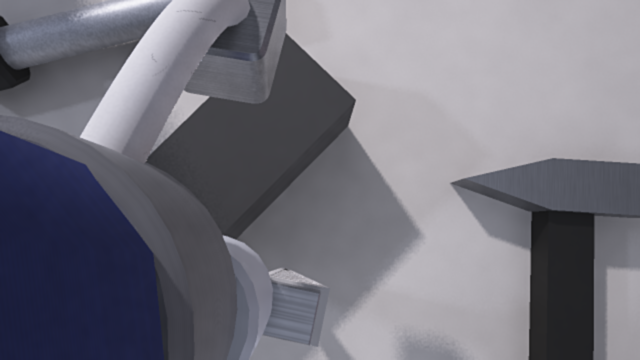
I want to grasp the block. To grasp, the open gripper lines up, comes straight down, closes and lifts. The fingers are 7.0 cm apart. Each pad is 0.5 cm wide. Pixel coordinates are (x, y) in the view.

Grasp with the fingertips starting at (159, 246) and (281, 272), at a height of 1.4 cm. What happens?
It slips out as the fingers close.
